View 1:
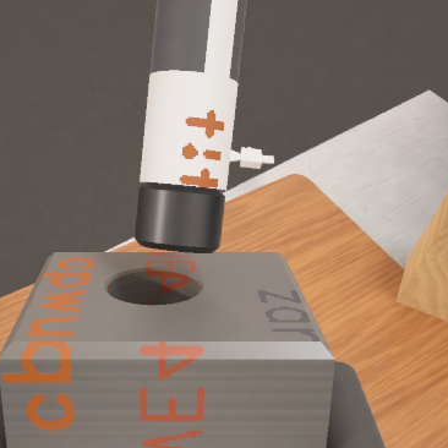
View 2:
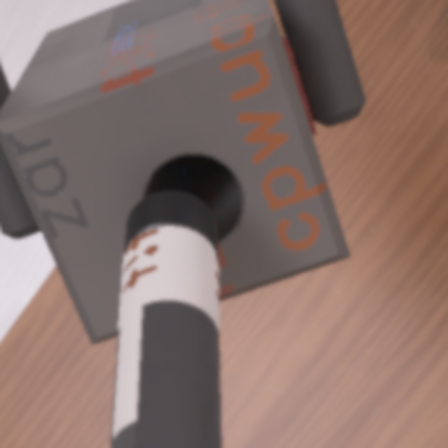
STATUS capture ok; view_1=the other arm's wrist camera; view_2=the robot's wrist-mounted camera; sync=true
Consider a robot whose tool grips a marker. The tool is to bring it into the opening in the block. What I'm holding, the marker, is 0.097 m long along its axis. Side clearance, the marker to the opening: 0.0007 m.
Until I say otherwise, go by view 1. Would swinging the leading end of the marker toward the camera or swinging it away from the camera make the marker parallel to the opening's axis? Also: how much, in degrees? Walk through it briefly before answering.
If it were straight, the marker would be seen about 71° from end-on
It's seen about 86° from end-on
Its tail end leans 86 - 71 = 15° away from the camera, so its leading end points toward the camera
Final answer: away, 15°
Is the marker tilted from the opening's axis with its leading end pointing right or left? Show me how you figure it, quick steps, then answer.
Leading end at x=176, y=248
30 mm back along its center line: x=196, y=49
If it were straight, that would be at x=177, y=42
The difference has a component of 21.0 px right
At about 6.97 px/mm, that's 21.0 / 6.97 = 3.0 mm
Its tail end leans asin(3.0 / 30) = 6° that way, so its leading end points left
Final answer: left
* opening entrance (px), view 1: x=154, y=284
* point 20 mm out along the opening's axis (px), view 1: x=153, y=158
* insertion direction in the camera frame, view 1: [0.00, 0.93, 0.36]
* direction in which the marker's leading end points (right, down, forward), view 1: [-0.10, 0.99, 0.11]
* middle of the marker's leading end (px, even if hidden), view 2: x=171, y=225
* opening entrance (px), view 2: x=193, y=203
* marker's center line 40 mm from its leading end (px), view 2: x=167, y=418
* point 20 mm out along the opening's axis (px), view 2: x=194, y=250
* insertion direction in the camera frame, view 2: [-0.01, -0.48, 0.88]
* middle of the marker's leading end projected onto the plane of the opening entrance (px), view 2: x=172, y=212
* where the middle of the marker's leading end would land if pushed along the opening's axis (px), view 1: x=176, y=284
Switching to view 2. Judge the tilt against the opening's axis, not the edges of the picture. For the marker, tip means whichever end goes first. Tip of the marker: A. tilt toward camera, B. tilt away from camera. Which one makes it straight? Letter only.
B
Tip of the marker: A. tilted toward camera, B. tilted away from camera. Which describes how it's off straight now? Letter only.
A
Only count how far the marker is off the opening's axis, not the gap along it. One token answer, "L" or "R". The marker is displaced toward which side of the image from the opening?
L
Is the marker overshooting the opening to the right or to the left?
left
